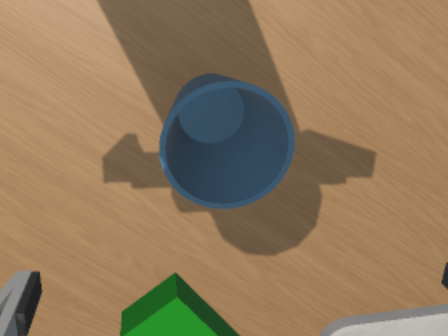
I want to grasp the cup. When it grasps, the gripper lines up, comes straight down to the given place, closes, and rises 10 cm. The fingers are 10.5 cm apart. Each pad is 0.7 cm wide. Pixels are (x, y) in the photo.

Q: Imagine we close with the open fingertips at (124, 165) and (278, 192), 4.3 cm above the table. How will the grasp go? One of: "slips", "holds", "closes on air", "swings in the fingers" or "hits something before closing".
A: slips
